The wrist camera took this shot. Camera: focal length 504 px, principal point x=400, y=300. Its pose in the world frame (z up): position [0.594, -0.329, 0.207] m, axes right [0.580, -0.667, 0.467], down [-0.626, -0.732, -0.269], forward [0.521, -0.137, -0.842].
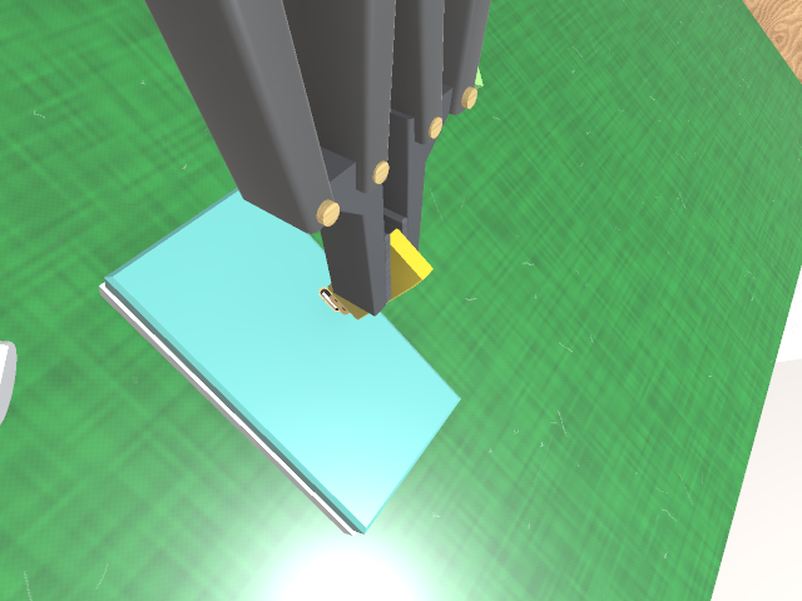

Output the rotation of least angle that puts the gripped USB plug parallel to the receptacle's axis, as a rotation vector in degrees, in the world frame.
[0, 0, 0]

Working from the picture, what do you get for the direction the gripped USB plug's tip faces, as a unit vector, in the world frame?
[0.00, 0.00, -1.00]

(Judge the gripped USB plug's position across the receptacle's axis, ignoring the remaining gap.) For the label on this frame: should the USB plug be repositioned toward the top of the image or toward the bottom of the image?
Top

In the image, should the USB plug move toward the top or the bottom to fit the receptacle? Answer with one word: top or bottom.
top

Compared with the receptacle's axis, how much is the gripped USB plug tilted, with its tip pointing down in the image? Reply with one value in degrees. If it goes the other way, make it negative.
0

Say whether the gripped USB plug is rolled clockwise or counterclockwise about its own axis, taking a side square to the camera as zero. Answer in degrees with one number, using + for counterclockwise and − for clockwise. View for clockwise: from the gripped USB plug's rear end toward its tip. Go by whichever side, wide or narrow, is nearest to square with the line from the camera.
+8

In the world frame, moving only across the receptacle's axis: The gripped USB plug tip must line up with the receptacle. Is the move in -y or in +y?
+y

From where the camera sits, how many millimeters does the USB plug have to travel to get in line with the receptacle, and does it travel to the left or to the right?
2 mm, to the left
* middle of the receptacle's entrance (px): x=330, y=299
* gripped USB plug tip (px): x=338, y=305
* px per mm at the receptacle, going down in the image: 2.9
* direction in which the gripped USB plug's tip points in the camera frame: [-0.47, 0.27, 0.84]
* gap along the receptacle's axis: 1 mm
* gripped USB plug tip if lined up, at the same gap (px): x=332, y=298
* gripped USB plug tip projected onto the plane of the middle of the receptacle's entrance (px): x=337, y=306
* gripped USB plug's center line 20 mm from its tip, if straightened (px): x=363, y=287
